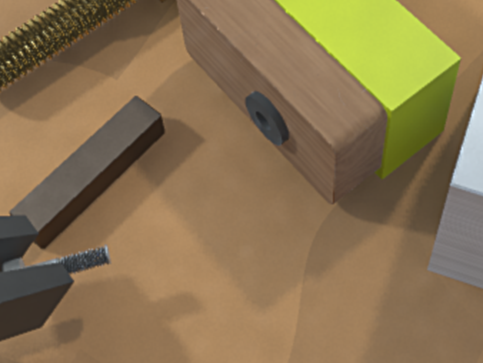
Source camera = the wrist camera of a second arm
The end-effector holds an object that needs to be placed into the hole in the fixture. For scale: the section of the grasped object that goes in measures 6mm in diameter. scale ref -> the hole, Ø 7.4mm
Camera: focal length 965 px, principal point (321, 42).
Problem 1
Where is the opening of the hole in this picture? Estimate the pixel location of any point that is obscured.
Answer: (263, 121)

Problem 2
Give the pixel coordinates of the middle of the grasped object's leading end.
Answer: (108, 254)

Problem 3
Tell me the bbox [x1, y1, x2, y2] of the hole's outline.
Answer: [255, 111, 270, 130]

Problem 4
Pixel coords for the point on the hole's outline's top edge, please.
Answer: (256, 111)

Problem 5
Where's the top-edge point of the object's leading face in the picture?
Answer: (106, 244)

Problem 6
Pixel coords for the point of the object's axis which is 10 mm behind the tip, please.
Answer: (74, 263)

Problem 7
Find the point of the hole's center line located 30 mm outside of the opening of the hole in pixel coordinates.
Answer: (185, 176)

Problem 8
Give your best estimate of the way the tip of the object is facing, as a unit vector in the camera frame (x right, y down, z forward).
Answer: [0.95, -0.24, 0.19]

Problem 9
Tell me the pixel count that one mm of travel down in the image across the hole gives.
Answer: 3.2

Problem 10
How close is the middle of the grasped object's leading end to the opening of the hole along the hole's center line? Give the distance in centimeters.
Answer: 6.11 cm

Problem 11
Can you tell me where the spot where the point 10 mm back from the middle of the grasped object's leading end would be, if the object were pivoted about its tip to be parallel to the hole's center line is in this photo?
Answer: (79, 275)

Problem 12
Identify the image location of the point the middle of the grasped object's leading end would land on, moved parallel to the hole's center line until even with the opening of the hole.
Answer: (272, 135)

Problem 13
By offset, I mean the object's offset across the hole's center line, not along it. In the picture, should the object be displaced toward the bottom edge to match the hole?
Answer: No

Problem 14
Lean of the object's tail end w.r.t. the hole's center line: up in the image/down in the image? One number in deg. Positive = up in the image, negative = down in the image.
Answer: 21

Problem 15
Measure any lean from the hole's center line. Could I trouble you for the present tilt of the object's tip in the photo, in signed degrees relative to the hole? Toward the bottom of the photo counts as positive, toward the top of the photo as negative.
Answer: +21°

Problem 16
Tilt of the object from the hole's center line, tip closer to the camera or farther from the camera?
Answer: Closer

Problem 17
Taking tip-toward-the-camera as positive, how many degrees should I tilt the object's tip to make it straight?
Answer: -10 degrees
